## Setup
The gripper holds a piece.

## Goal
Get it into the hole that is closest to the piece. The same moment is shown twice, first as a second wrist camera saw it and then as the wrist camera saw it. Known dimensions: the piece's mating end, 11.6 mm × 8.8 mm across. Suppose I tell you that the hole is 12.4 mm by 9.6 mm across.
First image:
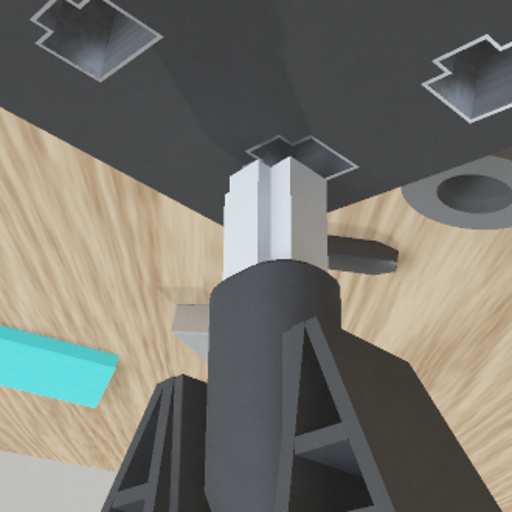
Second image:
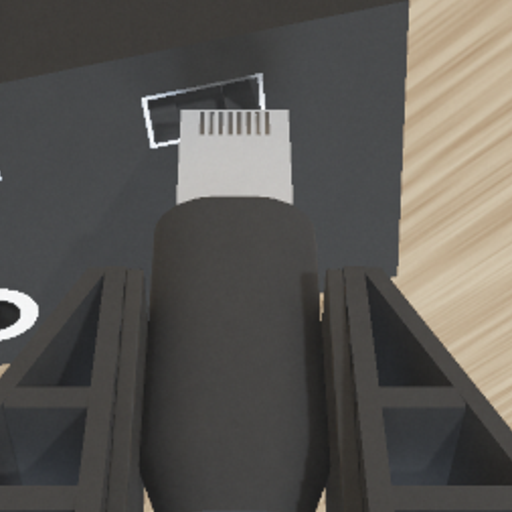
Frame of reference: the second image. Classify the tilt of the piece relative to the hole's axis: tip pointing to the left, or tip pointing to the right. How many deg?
Right, 11°
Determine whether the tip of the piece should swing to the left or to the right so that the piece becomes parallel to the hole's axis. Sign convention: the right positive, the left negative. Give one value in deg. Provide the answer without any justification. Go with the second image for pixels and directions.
-11
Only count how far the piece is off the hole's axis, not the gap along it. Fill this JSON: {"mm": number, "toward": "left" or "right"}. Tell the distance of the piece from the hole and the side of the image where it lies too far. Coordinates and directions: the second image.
{"mm": 2.6, "toward": "right"}
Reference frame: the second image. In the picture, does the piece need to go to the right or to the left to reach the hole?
It needs to go to the left.
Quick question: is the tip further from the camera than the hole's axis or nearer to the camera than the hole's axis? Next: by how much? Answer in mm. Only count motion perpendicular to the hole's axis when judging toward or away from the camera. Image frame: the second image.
Further, 1.5 mm
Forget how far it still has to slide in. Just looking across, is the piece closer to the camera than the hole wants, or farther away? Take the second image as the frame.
farther away
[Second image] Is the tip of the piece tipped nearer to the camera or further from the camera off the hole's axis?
Further
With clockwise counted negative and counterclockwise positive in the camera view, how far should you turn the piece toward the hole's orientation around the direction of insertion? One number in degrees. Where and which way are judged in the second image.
+5°
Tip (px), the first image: (274, 185)
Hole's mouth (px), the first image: (299, 166)
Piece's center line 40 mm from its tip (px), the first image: (274, 487)
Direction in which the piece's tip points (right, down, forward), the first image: [0.00, -0.94, 0.33]
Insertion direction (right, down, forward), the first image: [0.18, -0.96, 0.22]
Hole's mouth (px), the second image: (205, 111)
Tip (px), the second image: (234, 129)
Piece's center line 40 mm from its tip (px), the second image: (234, 466)
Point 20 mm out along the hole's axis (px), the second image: (243, 256)
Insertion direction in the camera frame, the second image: [-0.21, -0.70, 0.69]
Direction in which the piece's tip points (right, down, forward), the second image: [0.00, -0.68, 0.73]
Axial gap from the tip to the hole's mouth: 2.5 mm
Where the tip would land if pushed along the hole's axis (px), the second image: (230, 113)
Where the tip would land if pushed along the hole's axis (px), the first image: (278, 168)
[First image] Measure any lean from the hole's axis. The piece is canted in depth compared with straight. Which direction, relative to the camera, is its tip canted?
Away from the camera
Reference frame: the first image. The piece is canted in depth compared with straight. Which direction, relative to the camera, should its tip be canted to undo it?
Toward the camera
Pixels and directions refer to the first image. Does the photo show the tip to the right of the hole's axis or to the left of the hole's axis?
Left
